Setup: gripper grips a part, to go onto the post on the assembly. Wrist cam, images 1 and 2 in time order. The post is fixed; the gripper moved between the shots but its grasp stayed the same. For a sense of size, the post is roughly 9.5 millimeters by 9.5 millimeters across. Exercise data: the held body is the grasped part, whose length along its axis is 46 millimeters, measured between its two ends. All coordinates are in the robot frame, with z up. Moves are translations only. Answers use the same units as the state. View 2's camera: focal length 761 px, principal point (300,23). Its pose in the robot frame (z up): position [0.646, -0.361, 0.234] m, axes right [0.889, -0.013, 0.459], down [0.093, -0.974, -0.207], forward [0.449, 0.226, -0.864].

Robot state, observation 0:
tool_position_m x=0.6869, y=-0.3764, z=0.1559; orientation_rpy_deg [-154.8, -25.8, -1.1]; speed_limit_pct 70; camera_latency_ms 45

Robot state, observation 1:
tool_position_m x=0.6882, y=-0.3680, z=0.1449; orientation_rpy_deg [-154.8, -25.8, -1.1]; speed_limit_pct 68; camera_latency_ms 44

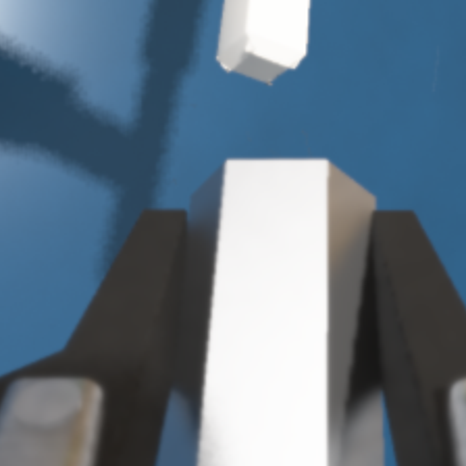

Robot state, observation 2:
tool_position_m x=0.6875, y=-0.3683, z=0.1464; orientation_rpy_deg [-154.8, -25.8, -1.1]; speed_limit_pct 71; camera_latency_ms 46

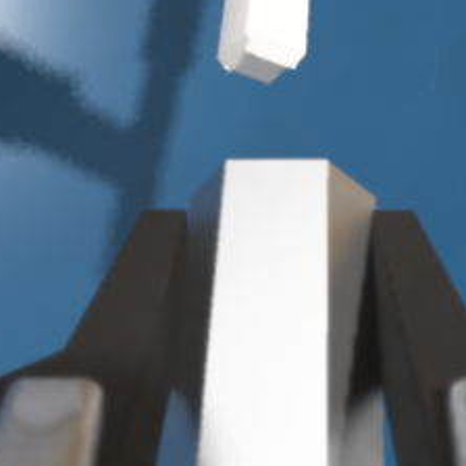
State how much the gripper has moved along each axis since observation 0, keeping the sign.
x=0.0006, y=0.0081, z=-0.0095
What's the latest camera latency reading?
46 ms
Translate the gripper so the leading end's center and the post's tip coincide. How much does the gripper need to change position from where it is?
x=0.0013, y=0.0174, z=-0.0098
